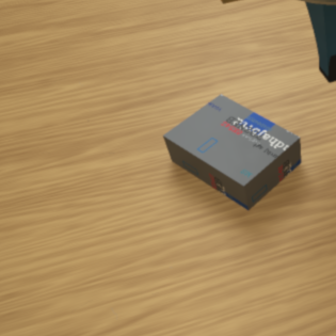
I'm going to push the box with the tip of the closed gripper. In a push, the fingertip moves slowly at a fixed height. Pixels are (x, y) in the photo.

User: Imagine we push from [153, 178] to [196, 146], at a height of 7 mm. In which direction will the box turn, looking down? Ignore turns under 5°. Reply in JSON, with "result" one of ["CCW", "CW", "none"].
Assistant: {"result": "CW"}
